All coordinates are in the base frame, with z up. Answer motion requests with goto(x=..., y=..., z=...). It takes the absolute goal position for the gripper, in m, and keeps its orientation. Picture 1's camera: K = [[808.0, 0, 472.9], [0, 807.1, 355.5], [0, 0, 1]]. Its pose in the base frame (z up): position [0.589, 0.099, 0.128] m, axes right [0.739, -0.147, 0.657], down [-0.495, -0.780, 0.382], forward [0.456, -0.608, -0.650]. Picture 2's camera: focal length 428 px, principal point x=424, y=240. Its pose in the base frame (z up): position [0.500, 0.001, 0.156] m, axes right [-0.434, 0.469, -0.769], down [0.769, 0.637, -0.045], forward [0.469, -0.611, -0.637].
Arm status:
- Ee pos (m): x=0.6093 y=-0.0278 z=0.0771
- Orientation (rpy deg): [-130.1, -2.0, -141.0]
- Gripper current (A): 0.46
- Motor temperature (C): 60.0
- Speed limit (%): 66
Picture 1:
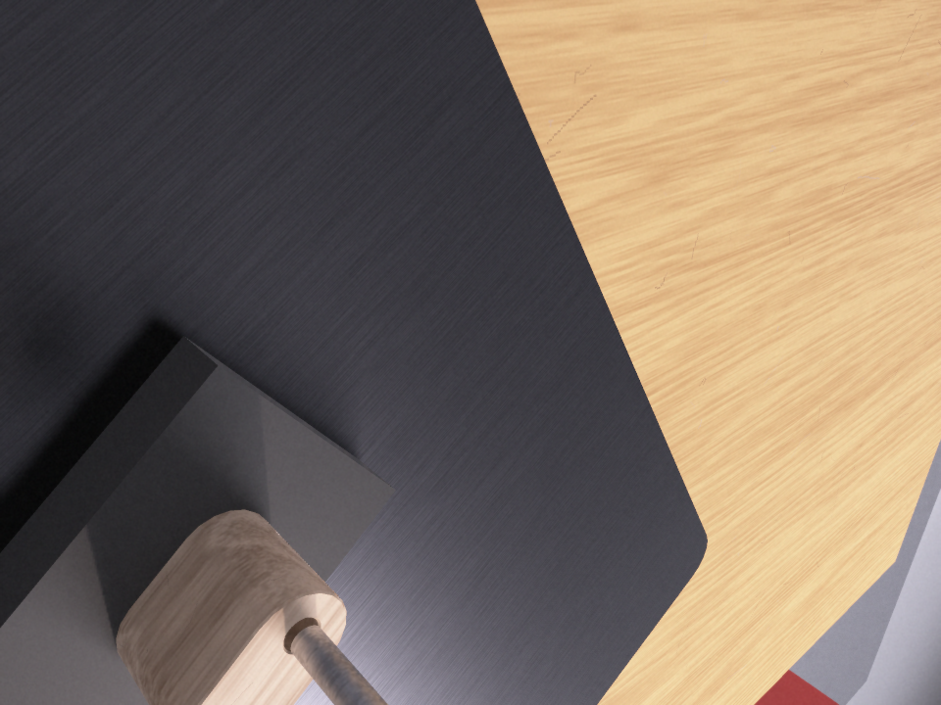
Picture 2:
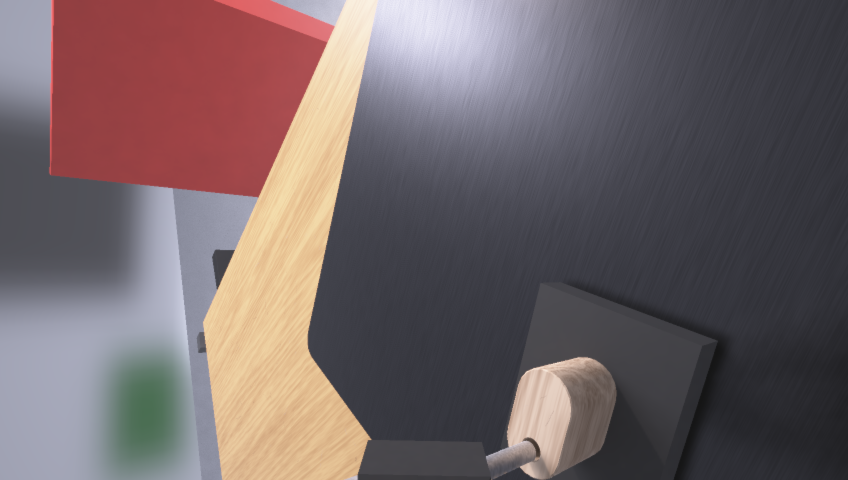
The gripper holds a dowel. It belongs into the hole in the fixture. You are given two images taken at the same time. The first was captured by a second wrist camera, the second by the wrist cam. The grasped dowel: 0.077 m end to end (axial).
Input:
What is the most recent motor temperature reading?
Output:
60.0 C

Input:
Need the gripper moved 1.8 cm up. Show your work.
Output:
Now at x=0.6093 y=-0.0278 z=0.0771
Move by x=0.0000 y=0.0000 z=0.0180
x: 0.6093 + 0.0000 = 0.6093
y: -0.0278 + 0.0000 = -0.0278
z: 0.0771 + 0.0180 = 0.0951
=> goto(x=0.6093, y=-0.0278, z=0.0951)
